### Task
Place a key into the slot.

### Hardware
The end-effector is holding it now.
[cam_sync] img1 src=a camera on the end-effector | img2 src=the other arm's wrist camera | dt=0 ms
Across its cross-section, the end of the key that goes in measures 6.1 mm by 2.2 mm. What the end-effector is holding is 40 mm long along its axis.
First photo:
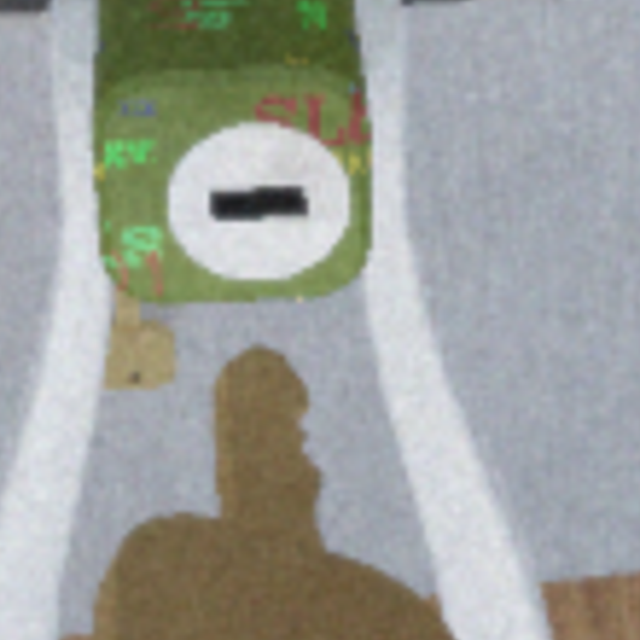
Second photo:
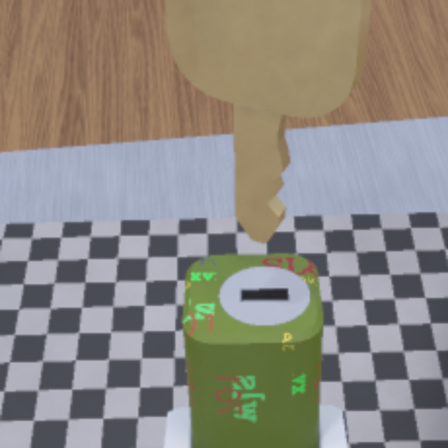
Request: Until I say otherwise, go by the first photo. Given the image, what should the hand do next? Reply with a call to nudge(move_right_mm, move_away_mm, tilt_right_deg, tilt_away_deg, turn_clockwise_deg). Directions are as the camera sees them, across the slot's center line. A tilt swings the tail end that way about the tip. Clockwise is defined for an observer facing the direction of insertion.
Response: nudge(0.4, -3.9, -1, -2, -25)
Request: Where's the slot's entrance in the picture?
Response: [258, 203]
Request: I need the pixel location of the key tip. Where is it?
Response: [261, 361]
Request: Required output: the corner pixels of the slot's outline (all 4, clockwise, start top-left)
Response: [209, 188], [306, 185], [307, 217], [211, 221]
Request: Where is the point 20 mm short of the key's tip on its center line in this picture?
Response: [278, 573]
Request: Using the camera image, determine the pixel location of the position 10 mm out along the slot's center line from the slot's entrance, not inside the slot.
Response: [263, 285]
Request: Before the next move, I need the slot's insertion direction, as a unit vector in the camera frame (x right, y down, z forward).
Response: [-0.03, -0.50, 0.86]
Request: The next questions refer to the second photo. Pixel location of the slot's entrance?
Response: [264, 295]
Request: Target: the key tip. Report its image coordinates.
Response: [262, 237]
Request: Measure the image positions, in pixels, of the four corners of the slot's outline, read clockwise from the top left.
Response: [240, 289], [288, 288], [289, 300], [240, 301]
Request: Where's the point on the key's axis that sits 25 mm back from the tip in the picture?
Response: [264, 49]
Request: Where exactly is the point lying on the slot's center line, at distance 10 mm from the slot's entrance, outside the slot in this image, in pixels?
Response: [264, 235]
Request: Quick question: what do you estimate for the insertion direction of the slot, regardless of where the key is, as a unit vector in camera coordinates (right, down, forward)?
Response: [0.02, 0.81, 0.58]
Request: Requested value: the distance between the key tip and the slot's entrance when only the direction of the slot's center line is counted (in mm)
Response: 12.6 mm
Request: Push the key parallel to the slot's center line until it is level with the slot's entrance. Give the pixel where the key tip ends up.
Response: [263, 314]
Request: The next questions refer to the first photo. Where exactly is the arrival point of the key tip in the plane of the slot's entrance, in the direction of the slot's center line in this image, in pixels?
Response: [255, 253]
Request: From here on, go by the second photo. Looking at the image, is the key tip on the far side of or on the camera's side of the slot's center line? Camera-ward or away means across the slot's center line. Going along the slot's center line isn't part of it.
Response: camera's side
